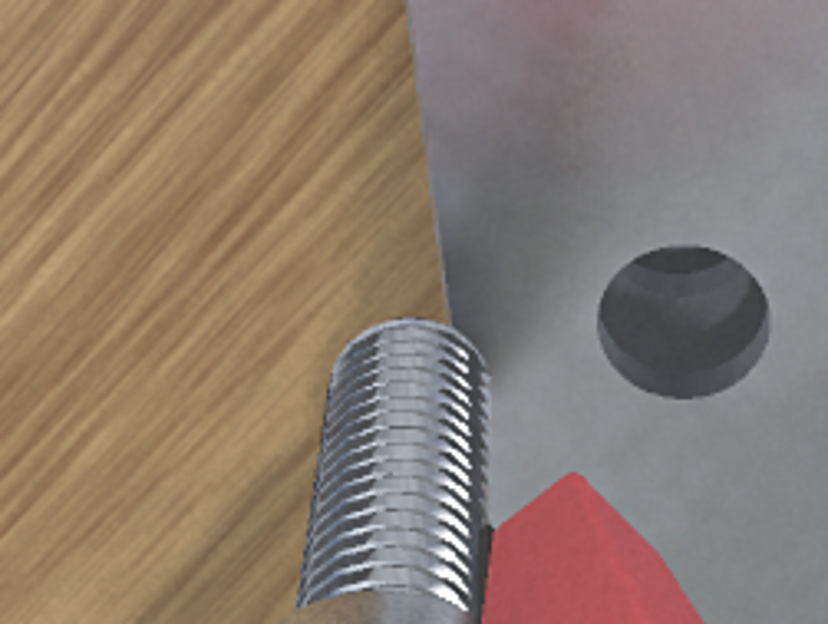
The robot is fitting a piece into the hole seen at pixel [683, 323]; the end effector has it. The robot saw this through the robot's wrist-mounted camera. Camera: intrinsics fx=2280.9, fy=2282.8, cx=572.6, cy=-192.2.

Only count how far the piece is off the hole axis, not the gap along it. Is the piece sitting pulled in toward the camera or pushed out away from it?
Pushed out away from the camera, 5.6 mm.
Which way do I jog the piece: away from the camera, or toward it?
toward
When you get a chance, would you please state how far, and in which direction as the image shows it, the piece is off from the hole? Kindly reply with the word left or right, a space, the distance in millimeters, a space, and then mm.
left 19.4 mm
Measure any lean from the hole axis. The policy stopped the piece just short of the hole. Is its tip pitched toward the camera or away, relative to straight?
Its tip is pitched away from the camera.
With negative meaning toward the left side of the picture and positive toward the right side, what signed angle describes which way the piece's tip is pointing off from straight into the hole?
-3°
